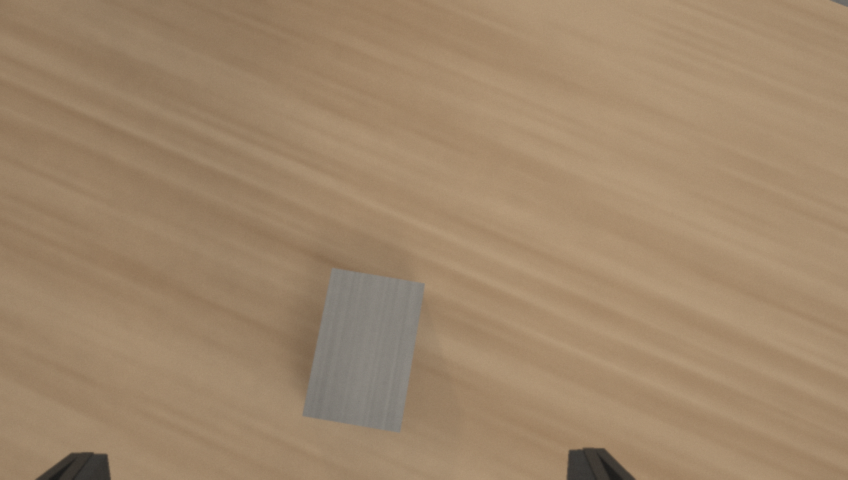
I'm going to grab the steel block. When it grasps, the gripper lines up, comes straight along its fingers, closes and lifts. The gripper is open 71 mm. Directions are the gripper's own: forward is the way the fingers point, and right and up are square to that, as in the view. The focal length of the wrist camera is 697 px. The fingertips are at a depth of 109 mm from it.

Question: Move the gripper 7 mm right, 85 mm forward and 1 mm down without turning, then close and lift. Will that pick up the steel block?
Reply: Yes

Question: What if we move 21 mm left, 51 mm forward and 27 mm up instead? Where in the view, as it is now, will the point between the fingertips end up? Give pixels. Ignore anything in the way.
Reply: (262, 220)
